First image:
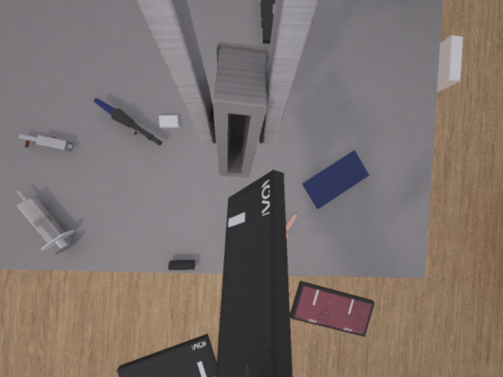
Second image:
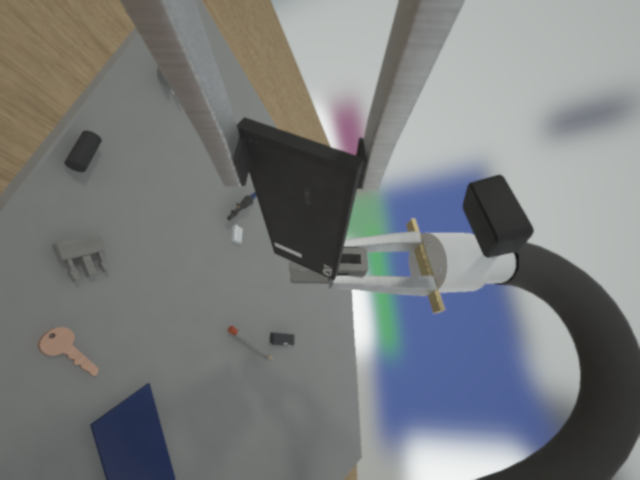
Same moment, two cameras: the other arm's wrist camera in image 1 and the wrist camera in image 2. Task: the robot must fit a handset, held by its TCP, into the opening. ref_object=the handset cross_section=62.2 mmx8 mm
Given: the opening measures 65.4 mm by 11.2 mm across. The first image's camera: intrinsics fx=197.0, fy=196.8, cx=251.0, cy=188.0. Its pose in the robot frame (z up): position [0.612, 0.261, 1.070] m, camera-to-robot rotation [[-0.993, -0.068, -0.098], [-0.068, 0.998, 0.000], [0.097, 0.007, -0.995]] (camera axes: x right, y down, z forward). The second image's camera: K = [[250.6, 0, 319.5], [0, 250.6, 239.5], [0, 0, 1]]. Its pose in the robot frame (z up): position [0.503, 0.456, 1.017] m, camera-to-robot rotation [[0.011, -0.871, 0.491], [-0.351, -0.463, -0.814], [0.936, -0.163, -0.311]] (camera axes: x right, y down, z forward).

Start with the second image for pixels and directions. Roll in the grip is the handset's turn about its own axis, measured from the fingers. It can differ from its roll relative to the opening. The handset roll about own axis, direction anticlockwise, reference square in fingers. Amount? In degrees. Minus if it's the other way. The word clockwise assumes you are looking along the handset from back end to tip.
-24.6
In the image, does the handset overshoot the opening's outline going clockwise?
Yes.
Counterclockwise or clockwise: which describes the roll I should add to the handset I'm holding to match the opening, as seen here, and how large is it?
Counterclockwise, 24.6°.
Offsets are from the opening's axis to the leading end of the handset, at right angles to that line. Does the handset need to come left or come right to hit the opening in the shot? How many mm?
Right, 22.3 mm
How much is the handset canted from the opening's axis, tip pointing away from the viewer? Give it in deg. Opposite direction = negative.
0.0
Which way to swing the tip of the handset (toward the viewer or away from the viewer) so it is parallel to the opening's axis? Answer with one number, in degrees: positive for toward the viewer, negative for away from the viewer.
0.0
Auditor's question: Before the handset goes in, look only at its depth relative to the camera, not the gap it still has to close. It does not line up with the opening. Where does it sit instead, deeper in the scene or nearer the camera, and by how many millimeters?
Nearer the camera, 13.1 mm
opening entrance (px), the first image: (236, 150)
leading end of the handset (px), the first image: (251, 187)
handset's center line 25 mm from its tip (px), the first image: (250, 221)
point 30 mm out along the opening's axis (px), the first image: (233, 195)
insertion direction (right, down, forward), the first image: [0.02, -0.93, 0.37]
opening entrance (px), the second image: (328, 258)
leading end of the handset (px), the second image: (305, 263)
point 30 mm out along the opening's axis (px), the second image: (330, 244)
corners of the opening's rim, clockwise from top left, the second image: (296, 252), (360, 253), (361, 263), (296, 262)
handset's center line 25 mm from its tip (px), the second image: (304, 251)
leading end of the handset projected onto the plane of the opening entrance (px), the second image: (306, 269)
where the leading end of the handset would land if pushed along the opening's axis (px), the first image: (251, 168)
